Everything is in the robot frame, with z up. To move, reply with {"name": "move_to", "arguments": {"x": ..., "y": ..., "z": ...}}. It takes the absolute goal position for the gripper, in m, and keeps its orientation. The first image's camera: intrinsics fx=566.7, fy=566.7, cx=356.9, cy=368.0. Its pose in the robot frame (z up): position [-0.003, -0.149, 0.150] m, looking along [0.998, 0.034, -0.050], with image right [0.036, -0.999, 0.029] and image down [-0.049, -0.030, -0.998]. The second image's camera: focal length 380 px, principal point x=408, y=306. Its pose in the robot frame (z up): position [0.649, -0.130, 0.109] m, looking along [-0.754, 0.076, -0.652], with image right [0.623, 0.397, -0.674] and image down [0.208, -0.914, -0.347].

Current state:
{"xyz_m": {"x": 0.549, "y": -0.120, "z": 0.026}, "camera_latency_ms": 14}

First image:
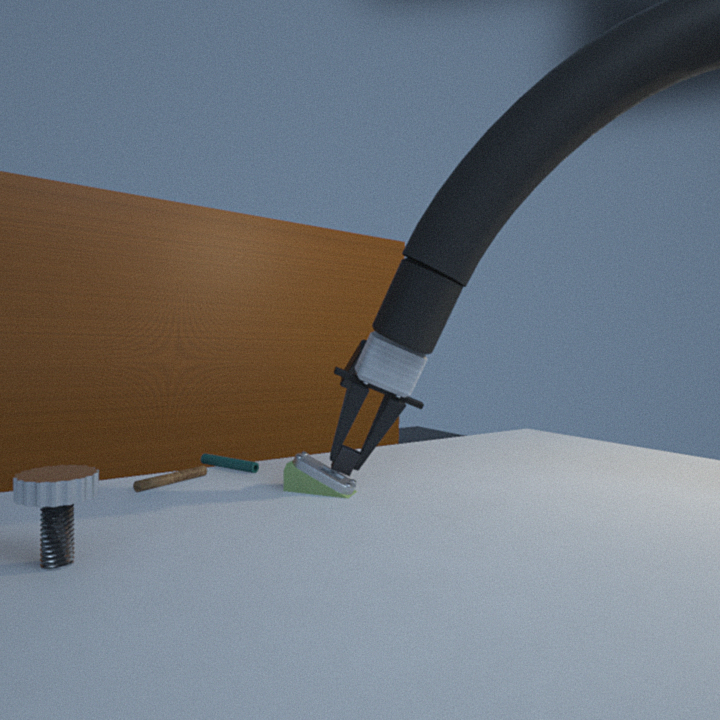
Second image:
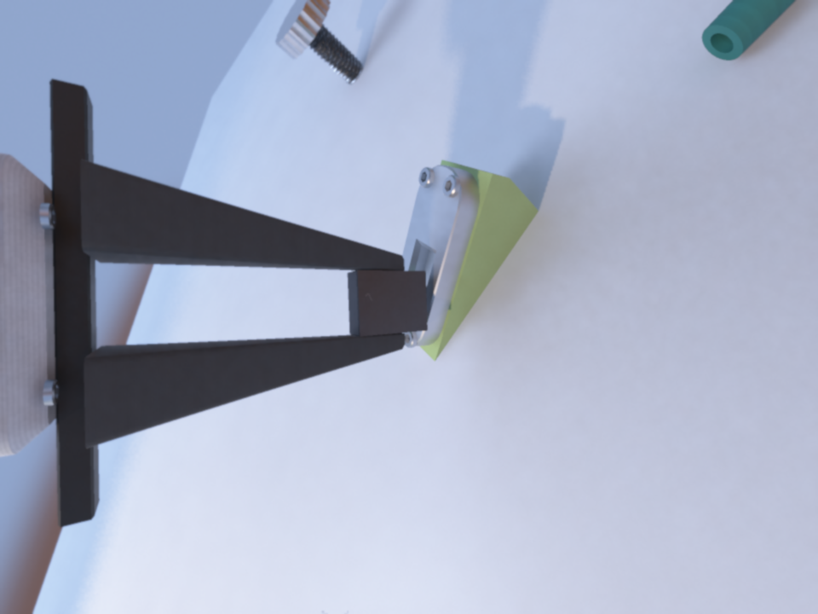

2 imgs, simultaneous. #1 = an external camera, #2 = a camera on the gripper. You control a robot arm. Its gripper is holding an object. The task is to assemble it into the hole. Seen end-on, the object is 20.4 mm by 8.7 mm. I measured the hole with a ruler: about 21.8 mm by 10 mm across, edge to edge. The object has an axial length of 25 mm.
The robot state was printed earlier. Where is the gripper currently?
{"x": 0.549, "y": -0.120, "z": 0.026}
